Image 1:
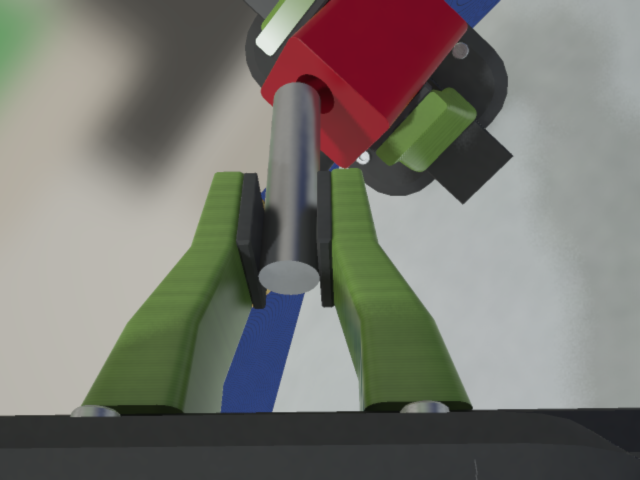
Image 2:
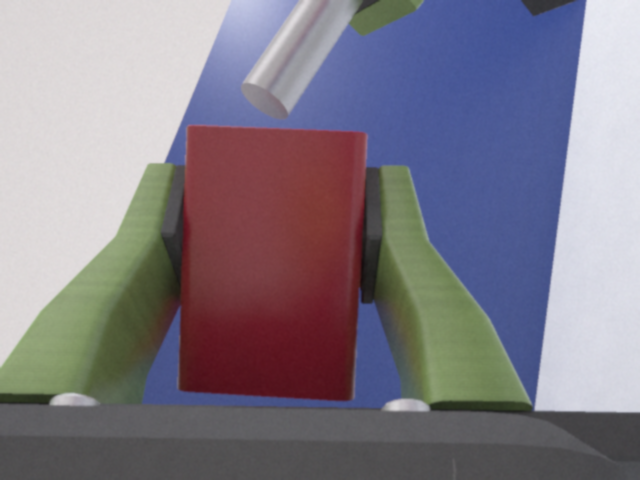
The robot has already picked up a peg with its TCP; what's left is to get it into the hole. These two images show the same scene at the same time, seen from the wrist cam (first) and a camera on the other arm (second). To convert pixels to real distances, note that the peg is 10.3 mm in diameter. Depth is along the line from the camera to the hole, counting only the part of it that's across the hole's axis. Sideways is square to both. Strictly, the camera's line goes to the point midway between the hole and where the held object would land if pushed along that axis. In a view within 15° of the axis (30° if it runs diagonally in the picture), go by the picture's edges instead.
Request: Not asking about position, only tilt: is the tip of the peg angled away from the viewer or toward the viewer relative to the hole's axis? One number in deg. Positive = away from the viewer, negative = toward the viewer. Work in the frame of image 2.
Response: -14

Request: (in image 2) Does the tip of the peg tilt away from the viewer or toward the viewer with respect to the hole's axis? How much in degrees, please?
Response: Toward, 14 deg

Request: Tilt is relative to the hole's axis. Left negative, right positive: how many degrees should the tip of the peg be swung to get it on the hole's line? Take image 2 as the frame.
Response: 29°

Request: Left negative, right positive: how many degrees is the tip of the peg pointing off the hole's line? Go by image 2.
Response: -29°

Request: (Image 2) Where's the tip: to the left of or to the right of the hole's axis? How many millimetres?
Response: Left, 1.0 mm

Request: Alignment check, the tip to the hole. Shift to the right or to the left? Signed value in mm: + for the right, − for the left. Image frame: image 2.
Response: +1.0

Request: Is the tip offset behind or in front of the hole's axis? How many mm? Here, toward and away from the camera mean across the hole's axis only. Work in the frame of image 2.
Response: Behind, 3.1 mm

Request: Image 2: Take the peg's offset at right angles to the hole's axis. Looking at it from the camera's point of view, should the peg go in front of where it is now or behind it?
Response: front
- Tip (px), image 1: (297, 101)
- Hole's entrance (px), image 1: (314, 94)
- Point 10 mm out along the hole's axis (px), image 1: (290, 119)
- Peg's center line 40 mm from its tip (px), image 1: (290, 246)
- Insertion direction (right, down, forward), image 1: [0.53, -0.69, 0.49]
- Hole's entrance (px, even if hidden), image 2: (268, 139)
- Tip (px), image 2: (264, 101)
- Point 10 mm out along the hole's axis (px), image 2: (270, 84)
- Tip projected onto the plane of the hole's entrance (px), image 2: (262, 141)
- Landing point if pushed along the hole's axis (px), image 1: (314, 83)

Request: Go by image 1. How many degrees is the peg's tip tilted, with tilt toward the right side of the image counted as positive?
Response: -25°

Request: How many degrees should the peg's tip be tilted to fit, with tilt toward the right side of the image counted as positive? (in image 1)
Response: 25°
